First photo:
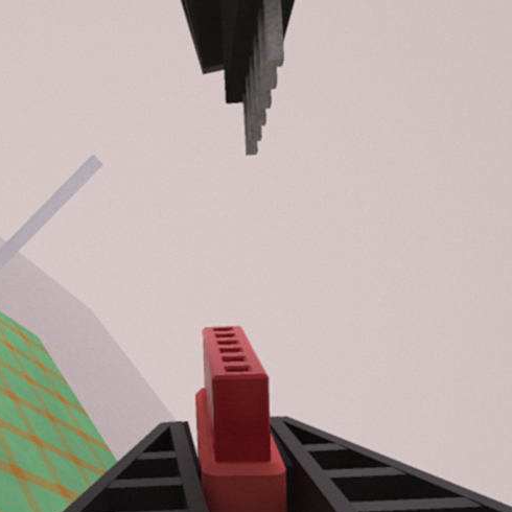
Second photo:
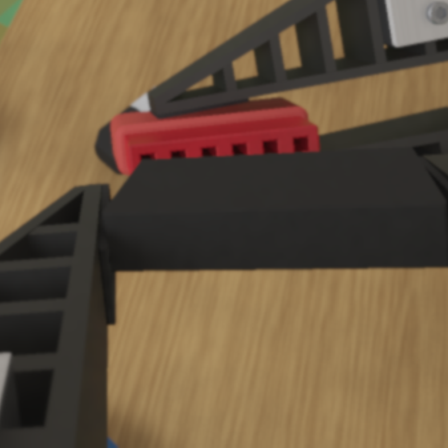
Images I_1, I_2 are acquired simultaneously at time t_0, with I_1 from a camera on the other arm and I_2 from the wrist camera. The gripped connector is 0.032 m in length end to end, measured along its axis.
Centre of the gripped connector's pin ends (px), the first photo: (261, 115)
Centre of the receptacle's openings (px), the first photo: (229, 346)
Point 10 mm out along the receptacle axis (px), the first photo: (226, 269)
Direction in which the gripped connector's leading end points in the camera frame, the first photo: [0.02, 0.99, -0.13]
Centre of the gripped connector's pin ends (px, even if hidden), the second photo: (274, 161)
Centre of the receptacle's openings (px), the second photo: (225, 153)
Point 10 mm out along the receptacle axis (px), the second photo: (238, 166)
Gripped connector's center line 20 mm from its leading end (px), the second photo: (270, 203)
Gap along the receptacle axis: 28.6 mm
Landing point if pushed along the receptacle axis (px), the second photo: (229, 123)
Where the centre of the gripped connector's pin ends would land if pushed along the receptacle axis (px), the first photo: (268, 346)

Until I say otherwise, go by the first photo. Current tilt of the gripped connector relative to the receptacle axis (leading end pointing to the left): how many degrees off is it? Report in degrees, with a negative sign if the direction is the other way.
-1

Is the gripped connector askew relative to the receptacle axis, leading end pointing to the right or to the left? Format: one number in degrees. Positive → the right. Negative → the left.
1

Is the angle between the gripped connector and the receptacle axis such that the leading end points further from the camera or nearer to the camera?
Nearer

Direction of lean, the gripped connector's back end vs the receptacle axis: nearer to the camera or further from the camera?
Further

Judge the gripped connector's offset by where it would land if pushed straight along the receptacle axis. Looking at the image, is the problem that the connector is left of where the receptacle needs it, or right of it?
It's right of it.

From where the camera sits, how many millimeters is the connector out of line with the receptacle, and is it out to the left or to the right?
4.9 mm, to the right

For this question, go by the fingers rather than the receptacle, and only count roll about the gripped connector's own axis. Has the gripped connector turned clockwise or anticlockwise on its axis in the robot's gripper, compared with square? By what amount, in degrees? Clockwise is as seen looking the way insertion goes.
0 degrees

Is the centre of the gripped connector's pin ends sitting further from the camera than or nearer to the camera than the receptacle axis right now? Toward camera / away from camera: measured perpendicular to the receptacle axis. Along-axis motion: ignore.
Nearer

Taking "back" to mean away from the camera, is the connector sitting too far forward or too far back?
too far forward
